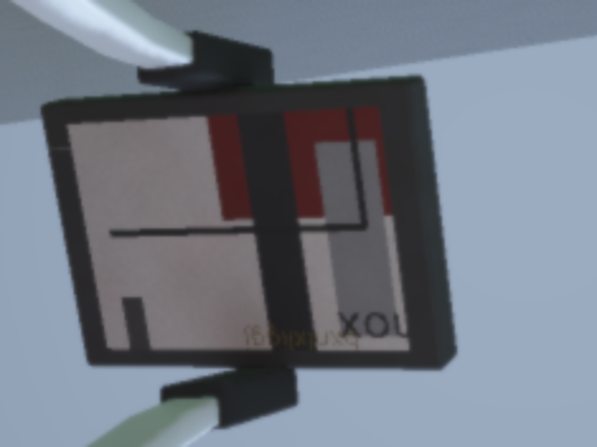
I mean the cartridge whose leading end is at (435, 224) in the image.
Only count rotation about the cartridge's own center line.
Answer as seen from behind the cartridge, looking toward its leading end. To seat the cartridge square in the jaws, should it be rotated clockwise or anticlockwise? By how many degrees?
Anticlockwise, 14°
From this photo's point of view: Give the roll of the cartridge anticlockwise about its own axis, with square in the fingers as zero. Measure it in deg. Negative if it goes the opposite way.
14
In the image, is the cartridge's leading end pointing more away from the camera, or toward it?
Toward
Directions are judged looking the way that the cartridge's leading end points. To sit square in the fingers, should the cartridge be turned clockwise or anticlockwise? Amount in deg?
Anticlockwise, 14°
